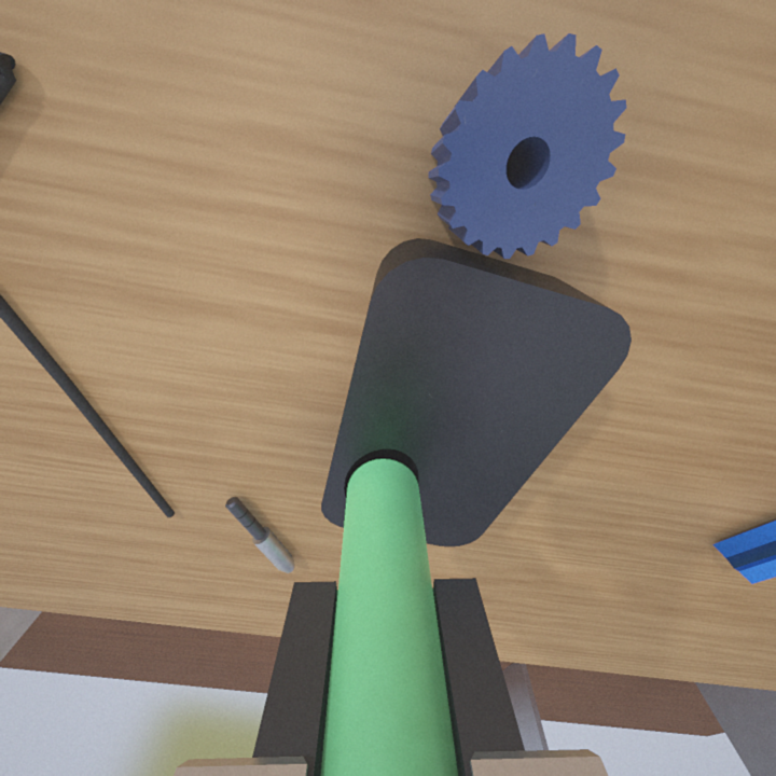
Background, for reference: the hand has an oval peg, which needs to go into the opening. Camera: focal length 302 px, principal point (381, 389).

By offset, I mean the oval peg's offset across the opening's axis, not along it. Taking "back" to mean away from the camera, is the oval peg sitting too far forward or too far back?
too far back
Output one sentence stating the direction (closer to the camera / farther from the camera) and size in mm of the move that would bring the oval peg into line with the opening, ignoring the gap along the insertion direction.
Move it 2.2 mm closer to the camera.
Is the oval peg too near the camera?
No
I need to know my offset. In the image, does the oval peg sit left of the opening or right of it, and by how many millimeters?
Right of it, 1.0 mm
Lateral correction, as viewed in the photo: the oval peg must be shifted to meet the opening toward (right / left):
Left
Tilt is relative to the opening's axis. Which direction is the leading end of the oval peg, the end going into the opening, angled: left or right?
left
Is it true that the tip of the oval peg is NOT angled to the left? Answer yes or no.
no
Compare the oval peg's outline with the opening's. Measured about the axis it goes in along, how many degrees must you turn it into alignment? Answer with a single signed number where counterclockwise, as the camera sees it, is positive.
-16 degrees
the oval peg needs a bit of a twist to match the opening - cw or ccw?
cw
